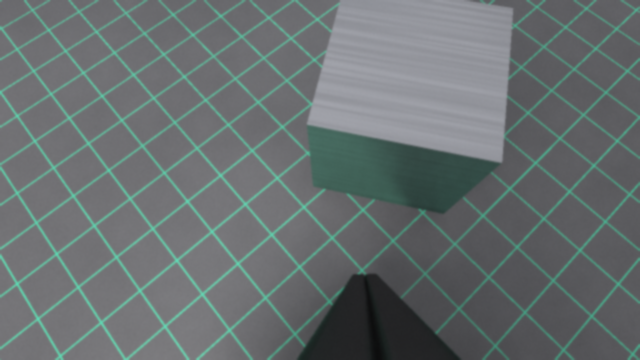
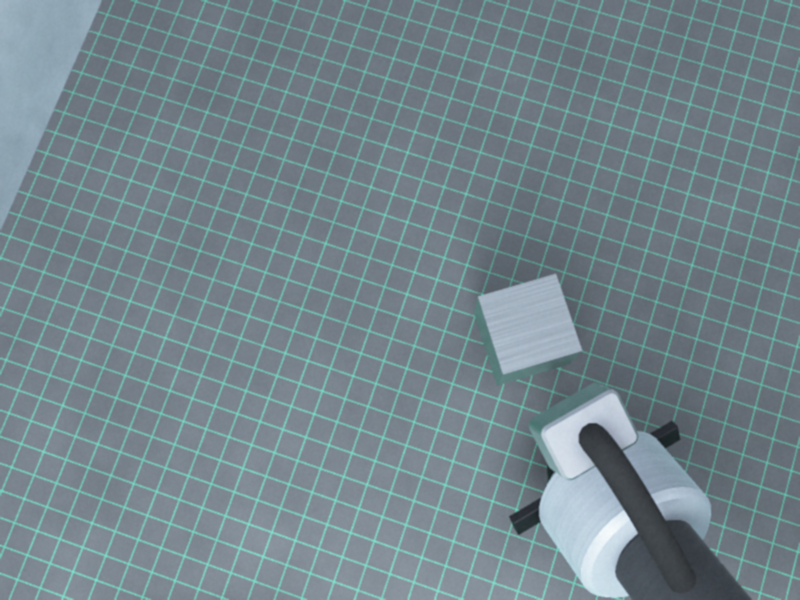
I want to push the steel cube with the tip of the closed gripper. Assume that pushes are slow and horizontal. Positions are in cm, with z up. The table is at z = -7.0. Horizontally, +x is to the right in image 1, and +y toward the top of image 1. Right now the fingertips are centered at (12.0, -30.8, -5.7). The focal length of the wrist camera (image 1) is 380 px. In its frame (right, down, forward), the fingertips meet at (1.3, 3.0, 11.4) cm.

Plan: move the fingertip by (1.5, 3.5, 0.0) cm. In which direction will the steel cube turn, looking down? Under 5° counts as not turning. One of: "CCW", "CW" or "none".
CCW

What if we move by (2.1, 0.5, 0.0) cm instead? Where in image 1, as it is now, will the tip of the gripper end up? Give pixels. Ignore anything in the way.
(433, 265)

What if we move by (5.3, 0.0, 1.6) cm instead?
(577, 275)

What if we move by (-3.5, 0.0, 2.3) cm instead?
(230, 273)
